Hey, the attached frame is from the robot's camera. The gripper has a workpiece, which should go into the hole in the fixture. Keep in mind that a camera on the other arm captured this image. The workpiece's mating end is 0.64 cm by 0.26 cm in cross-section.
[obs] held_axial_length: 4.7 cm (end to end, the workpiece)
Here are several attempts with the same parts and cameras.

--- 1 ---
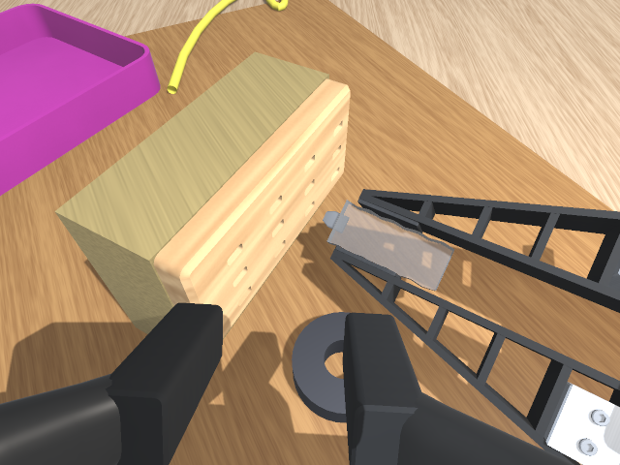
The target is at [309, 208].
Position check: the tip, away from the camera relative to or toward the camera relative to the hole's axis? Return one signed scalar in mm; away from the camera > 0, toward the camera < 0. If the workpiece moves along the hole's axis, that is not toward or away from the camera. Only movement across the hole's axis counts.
1

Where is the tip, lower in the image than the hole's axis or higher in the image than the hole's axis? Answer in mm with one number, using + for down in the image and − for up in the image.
0

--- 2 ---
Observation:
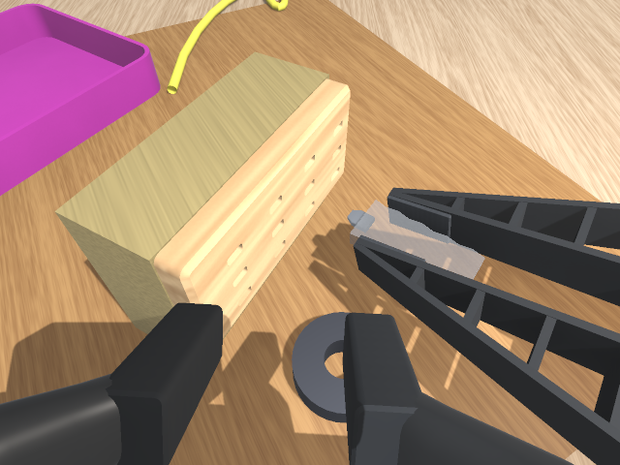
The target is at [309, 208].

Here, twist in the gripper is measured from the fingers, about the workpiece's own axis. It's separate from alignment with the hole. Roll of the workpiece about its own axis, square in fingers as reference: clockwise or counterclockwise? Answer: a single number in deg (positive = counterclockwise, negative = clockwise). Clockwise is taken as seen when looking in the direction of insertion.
2.2

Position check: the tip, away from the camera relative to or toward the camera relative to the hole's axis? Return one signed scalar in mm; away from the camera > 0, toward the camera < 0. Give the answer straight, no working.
-1

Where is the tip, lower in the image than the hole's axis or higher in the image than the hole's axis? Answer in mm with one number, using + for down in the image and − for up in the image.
-4

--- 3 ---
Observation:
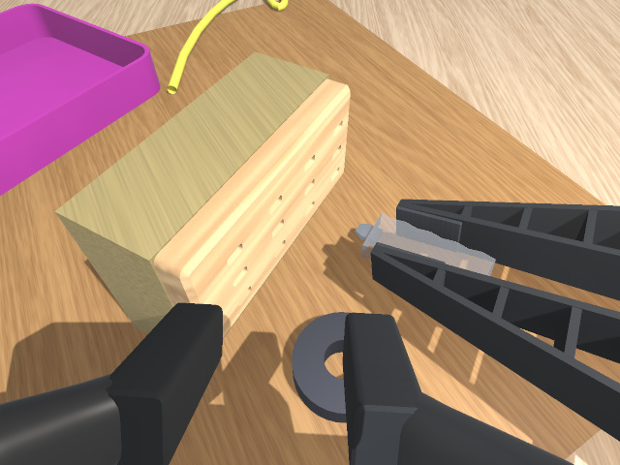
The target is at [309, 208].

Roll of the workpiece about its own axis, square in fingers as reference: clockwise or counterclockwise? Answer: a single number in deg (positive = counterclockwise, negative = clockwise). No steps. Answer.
0.0

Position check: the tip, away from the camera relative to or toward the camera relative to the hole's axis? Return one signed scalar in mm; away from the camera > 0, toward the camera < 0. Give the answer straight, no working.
0

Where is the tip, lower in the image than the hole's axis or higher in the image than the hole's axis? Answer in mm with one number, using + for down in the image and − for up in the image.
0

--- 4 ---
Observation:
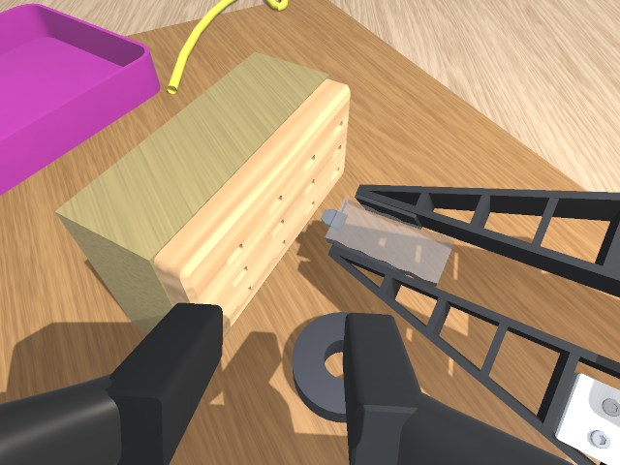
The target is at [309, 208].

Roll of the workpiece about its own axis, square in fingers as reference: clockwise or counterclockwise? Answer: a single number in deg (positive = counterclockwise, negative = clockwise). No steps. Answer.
-6.5

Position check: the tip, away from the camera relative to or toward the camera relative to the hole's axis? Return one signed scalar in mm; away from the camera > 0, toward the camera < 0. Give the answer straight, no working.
0

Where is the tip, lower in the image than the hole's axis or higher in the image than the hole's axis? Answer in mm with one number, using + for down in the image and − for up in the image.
0

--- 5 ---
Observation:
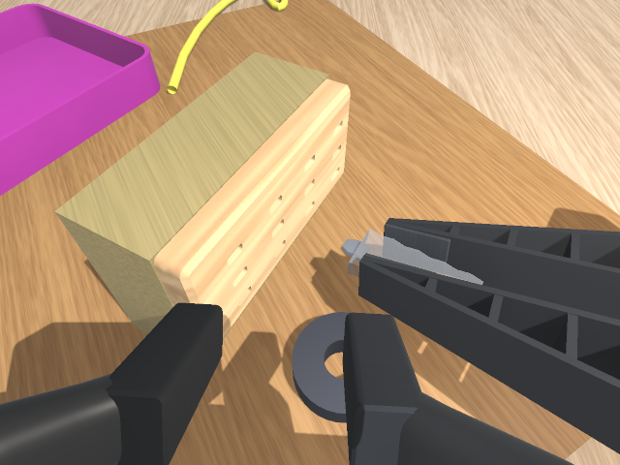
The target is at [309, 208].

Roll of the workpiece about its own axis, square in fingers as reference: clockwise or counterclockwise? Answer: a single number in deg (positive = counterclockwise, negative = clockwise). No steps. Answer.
12.0

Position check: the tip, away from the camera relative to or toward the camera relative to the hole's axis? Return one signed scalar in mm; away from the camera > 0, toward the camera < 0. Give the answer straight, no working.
-5

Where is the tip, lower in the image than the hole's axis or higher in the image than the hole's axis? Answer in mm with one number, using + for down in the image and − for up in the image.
7

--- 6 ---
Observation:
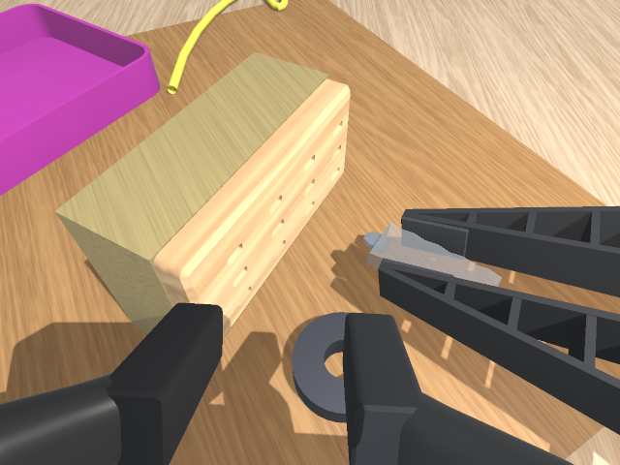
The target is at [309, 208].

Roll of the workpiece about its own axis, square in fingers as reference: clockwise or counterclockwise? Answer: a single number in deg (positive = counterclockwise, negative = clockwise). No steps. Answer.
0.2

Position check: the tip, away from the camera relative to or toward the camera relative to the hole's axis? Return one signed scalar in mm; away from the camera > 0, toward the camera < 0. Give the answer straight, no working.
1

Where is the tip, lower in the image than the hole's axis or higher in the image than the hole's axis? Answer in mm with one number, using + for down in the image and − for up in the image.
1

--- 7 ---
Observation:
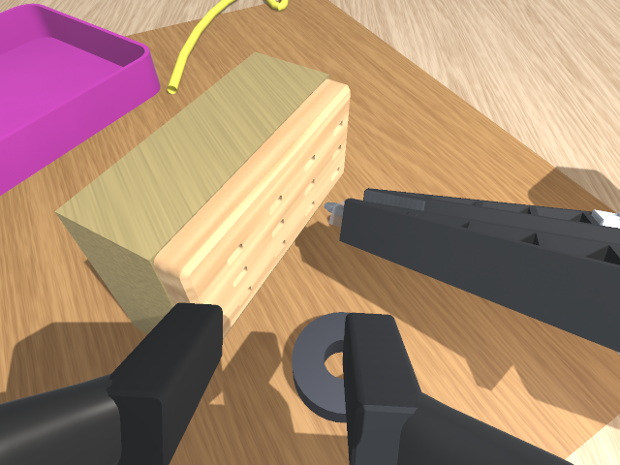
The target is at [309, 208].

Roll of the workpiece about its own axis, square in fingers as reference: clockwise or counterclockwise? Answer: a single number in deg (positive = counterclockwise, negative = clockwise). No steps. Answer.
-0.8

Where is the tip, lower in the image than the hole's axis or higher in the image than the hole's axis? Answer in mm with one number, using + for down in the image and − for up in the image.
-4

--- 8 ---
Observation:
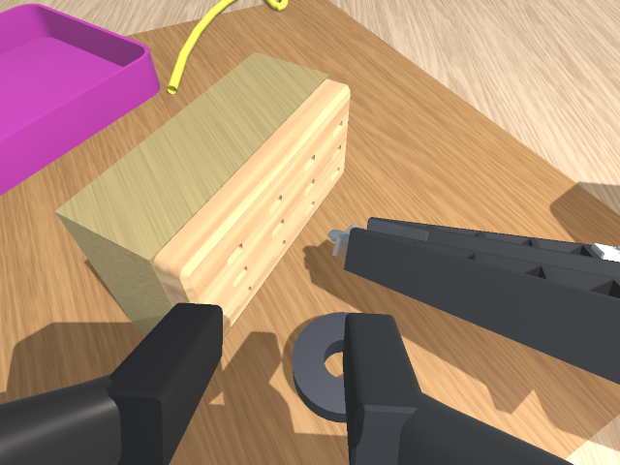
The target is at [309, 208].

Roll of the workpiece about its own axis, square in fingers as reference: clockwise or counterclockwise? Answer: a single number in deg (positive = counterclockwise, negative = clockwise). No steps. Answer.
10.7

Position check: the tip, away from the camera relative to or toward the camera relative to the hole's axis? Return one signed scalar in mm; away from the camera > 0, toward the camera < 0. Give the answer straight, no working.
2

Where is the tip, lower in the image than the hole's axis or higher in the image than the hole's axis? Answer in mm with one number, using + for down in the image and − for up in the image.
5
